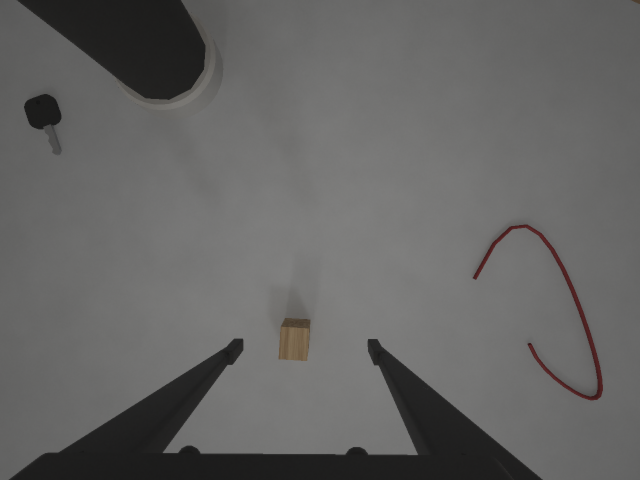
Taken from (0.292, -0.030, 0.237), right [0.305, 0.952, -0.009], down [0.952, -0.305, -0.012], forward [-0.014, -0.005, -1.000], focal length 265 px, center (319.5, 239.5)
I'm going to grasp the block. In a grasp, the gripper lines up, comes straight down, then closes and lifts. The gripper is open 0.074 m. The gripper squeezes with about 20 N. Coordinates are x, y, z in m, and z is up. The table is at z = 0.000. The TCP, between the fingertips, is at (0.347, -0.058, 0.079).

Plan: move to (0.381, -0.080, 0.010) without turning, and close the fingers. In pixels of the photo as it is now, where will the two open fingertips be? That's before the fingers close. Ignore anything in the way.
(254, 360) and (340, 360)

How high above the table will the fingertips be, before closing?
0.010 m

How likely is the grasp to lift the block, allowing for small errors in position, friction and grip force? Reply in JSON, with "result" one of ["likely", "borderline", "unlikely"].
{"result": "unlikely"}

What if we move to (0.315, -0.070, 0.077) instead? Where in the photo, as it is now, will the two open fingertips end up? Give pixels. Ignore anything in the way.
(208, 299) and (330, 299)

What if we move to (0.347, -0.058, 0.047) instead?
(256, 327) and (360, 328)

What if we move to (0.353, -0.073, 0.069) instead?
(228, 355) and (345, 355)

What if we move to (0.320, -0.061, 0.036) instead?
(245, 291) and (342, 291)
